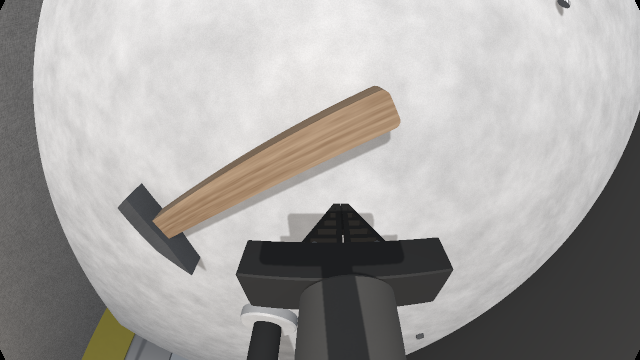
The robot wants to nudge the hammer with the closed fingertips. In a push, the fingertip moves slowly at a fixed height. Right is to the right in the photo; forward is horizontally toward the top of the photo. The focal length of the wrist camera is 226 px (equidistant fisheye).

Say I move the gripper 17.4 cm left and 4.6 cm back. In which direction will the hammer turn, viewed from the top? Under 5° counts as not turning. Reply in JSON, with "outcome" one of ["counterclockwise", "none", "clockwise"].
{"outcome": "none"}
